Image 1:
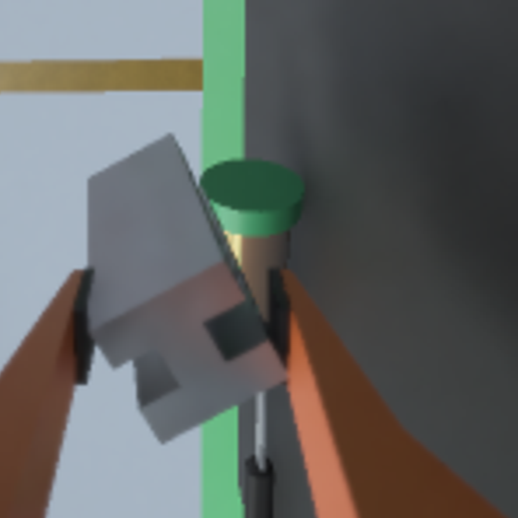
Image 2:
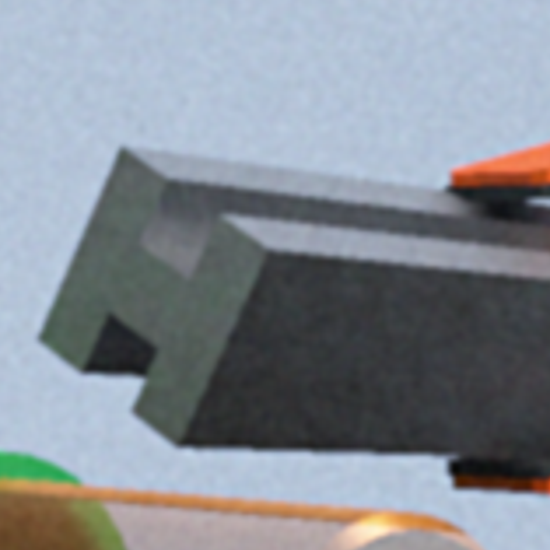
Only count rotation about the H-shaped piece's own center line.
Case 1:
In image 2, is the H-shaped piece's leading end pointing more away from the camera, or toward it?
Toward
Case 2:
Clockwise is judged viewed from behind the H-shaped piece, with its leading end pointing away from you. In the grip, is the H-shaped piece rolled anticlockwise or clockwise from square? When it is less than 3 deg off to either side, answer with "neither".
Anticlockwise
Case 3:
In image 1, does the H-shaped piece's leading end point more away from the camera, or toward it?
Away
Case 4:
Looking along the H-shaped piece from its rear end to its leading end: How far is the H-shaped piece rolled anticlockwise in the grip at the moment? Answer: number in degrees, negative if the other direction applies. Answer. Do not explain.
28
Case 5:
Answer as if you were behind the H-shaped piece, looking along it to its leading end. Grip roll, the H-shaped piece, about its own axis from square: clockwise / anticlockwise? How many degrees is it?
Anticlockwise, 28 deg
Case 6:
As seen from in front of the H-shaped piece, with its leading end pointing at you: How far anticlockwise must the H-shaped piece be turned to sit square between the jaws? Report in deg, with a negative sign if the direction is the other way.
28
